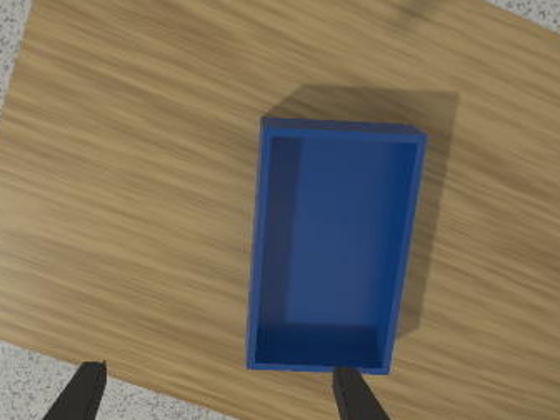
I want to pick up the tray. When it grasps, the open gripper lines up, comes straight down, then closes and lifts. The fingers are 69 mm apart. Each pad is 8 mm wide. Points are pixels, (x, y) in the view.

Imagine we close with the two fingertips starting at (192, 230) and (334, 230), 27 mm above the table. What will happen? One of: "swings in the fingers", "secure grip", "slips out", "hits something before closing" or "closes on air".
closes on air
